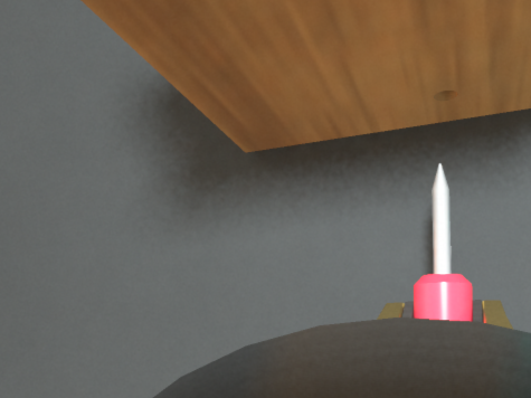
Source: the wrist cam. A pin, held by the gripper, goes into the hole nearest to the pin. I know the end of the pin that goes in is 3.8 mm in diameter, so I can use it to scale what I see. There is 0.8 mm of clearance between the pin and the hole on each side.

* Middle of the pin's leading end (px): (440, 164)
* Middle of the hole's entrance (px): (445, 95)
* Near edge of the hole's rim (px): (445, 90)
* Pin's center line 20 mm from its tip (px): (442, 256)
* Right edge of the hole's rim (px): (457, 93)
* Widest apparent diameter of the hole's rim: 24 px
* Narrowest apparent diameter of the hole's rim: 10 px
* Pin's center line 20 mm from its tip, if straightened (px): (454, 254)
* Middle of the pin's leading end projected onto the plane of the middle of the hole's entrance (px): (428, 89)
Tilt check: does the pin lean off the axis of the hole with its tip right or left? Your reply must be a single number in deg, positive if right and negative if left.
7
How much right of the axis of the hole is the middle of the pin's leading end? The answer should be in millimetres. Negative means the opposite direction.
-3.6
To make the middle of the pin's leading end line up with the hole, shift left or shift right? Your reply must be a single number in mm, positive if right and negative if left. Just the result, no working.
3.6
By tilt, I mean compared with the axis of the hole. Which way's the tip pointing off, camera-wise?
Toward the camera.
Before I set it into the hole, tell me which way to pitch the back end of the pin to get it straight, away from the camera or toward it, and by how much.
Toward the camera by 2°
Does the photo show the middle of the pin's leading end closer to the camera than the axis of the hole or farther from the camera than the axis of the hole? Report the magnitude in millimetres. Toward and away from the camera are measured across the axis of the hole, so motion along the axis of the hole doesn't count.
4.9 mm closer
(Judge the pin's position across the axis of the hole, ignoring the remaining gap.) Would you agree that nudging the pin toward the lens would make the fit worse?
Yes
